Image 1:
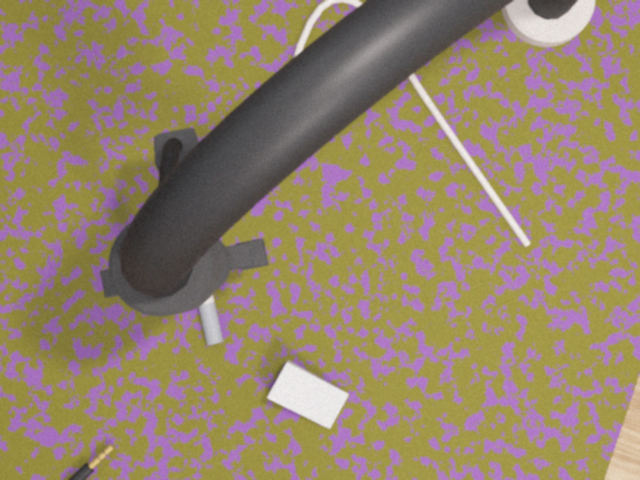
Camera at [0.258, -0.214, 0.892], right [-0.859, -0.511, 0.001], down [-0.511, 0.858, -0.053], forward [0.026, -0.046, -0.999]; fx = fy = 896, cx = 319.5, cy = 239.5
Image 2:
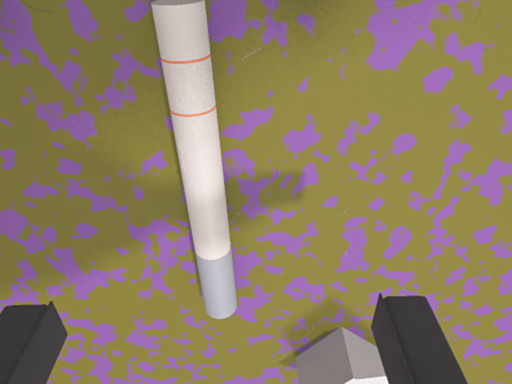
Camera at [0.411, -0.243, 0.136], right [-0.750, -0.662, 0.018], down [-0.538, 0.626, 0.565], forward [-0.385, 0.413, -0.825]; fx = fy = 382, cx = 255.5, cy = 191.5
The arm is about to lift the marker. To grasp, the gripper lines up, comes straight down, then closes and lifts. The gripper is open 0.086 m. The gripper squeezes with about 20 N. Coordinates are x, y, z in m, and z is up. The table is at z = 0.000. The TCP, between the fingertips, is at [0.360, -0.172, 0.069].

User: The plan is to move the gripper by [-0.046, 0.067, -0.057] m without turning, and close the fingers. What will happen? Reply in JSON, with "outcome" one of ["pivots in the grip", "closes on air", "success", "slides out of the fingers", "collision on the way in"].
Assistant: {"outcome": "closes on air"}

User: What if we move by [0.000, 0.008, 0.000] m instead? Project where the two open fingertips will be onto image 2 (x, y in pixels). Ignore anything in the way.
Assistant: [47, 331] and [352, 323]

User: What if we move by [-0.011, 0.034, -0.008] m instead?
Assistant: [55, 360] and [308, 354]

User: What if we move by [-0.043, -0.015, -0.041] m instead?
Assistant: [225, 256] and [446, 251]

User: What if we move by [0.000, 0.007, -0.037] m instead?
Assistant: [93, 242] and [331, 237]
